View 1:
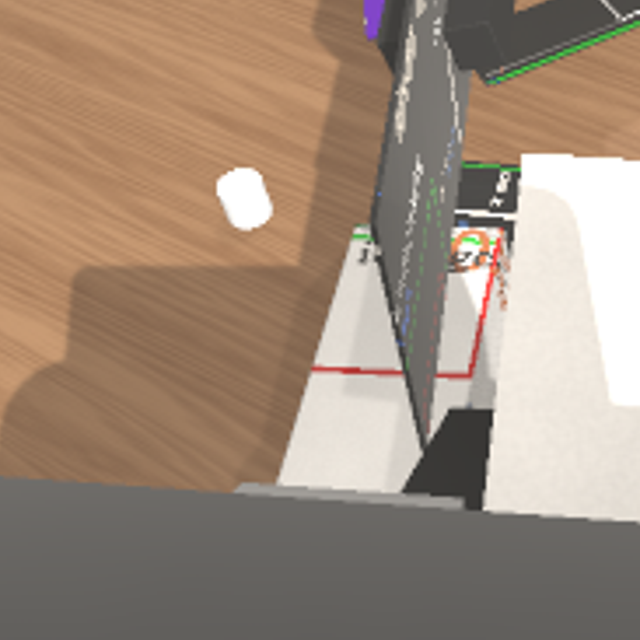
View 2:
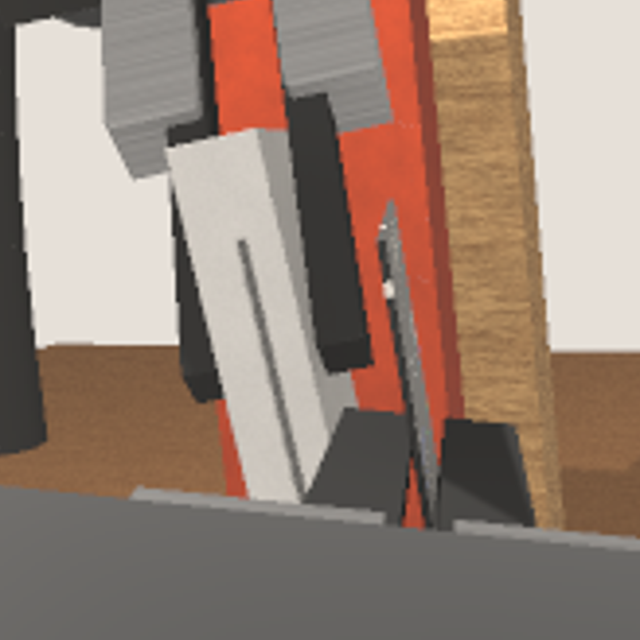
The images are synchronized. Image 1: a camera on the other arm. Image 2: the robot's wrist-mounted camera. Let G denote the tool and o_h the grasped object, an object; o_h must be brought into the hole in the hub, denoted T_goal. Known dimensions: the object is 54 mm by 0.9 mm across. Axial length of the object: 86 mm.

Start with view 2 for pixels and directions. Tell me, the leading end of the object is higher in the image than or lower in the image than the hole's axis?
Higher

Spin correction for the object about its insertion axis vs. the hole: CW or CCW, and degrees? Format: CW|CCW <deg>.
CCW 3

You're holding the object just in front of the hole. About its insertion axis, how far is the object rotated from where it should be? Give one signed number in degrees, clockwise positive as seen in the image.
+3°

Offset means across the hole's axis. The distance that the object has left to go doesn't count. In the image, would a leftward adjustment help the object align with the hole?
Yes

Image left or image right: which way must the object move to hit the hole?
Image left

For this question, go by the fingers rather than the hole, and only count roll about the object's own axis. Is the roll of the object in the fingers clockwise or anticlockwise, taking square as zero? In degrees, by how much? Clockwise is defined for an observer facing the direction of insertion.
15° anticlockwise

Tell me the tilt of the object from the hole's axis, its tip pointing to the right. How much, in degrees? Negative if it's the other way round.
-2

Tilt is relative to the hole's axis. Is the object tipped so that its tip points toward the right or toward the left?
Its tip points toward the left.
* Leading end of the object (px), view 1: (401, 353)
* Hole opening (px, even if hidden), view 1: (567, 374)
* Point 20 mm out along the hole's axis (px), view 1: (575, 261)
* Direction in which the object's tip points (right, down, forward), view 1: [-0.04, 0.81, -0.58]
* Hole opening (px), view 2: (280, 406)
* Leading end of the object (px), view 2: (419, 366)
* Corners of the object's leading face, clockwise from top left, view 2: (389, 208), (395, 207), (447, 520), (441, 521)
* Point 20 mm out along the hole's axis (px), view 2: (264, 431)
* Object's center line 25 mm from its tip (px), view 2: (420, 395)
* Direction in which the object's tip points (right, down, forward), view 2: [-0.01, -0.11, 0.99]
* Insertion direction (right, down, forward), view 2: [0.01, -0.11, 0.99]
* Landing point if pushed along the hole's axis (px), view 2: (419, 366)
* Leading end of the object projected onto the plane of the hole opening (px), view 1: (400, 356)

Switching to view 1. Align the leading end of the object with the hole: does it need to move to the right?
Yes

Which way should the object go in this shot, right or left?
It should go right.
